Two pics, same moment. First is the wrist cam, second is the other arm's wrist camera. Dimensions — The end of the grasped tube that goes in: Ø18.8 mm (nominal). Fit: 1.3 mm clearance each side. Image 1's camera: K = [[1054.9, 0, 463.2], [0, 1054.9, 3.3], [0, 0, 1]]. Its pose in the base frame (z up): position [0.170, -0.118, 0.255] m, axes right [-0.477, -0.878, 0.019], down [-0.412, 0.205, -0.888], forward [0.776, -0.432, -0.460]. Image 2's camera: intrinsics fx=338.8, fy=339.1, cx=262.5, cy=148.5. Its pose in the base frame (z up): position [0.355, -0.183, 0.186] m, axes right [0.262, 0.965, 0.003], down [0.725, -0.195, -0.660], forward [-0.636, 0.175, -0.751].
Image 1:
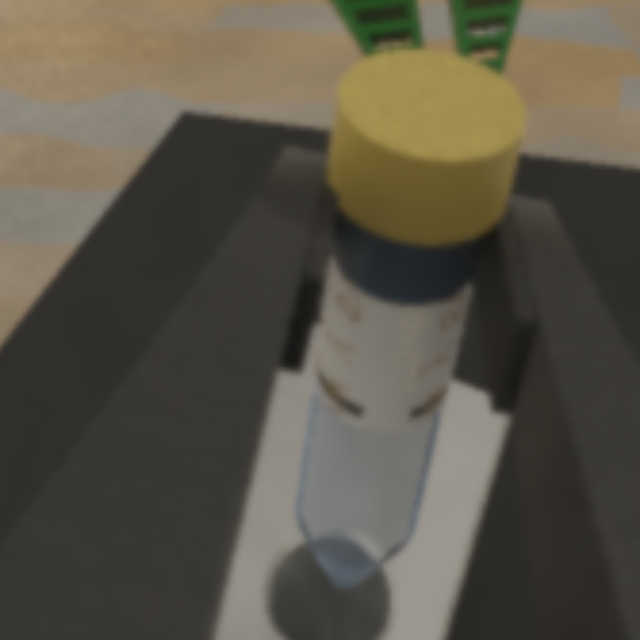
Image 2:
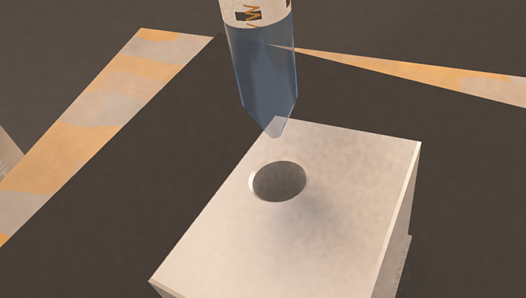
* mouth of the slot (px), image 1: [332, 591]
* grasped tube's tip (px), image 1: [345, 574]
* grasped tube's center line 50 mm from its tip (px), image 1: [385, 354]
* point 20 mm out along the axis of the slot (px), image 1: [353, 524]
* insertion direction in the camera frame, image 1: [-0.24, 0.83, 0.50]
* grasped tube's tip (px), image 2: [274, 134]
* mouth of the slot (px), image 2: [278, 178]
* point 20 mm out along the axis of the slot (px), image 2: [268, 139]
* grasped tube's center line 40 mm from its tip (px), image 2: [259, 31]
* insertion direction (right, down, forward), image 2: [0.20, 0.73, 0.66]
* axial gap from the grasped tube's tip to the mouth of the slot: 17 mm
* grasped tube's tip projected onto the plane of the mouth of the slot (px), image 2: [282, 165]
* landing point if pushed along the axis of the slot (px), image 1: [326, 630]
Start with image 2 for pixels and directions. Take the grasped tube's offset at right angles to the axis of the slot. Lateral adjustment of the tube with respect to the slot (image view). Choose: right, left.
Left
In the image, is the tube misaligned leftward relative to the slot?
No
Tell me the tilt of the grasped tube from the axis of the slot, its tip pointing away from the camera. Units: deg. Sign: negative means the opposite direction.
4
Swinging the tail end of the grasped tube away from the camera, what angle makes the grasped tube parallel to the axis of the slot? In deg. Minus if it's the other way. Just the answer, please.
4
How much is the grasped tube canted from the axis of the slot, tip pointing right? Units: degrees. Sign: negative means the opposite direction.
-3
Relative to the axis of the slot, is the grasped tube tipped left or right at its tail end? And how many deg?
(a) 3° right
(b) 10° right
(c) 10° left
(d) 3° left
a
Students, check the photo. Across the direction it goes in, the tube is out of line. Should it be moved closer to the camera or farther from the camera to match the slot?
Closer
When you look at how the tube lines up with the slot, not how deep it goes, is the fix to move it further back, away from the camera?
No
